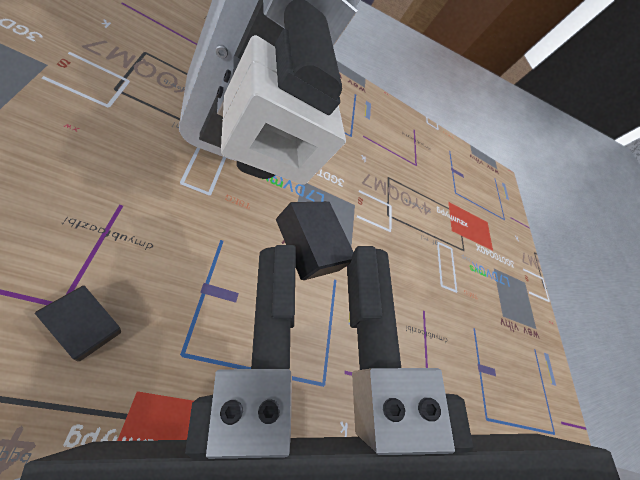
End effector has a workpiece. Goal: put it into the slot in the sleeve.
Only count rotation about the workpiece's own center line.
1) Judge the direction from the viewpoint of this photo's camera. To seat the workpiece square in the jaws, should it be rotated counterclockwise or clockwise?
Counterclockwise
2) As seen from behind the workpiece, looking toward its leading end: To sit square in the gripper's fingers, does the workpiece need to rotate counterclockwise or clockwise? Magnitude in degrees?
34° counterclockwise
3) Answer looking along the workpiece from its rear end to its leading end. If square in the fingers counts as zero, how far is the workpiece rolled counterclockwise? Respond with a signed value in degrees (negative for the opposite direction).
-34
